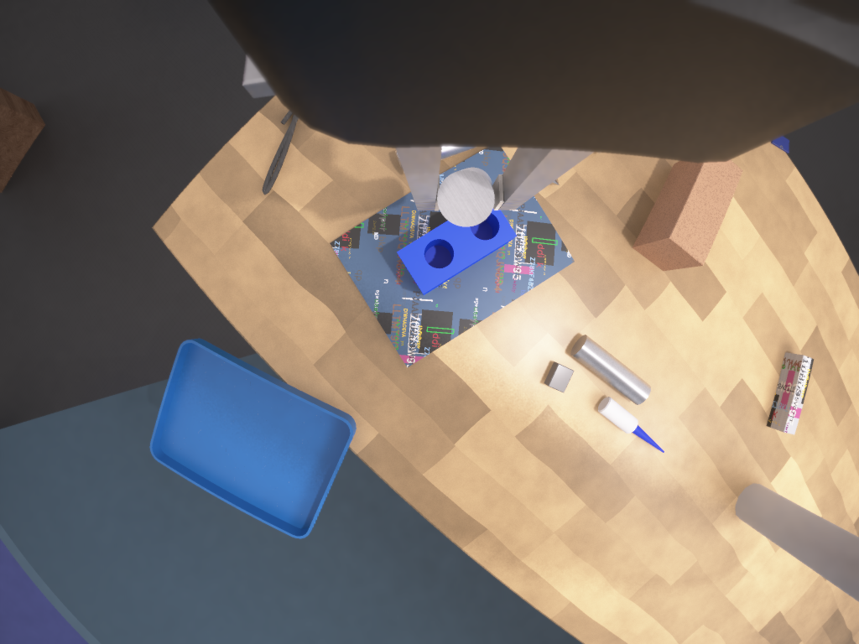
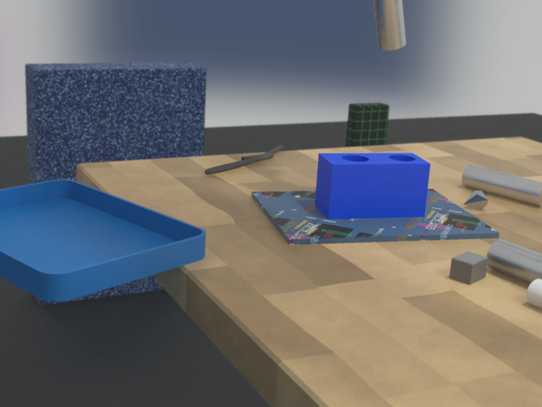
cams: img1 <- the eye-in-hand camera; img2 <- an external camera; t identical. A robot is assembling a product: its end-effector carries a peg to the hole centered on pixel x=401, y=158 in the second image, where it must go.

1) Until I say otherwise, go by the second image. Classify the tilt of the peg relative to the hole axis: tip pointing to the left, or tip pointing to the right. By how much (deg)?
Right, 10°

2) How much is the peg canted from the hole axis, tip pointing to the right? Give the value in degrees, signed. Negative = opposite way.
10

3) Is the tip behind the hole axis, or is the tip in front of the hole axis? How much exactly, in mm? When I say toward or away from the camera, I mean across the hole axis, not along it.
Behind, 8 mm

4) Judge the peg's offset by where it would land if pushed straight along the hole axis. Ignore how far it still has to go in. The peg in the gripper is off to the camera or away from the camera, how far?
Away from the camera, 8 mm.

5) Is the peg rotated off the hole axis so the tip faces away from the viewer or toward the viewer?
Away

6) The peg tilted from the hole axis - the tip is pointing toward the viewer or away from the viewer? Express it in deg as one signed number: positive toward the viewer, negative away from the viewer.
-17
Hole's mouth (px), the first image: [484, 225]
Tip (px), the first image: [472, 186]
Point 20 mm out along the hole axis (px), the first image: [488, 220]
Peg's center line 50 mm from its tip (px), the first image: [468, 193]
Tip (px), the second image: [392, 44]
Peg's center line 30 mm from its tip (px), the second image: [388, 7]
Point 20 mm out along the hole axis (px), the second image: [404, 132]
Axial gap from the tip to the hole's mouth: 85 mm
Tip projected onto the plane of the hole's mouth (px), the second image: [381, 153]
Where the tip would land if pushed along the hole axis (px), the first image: [460, 217]
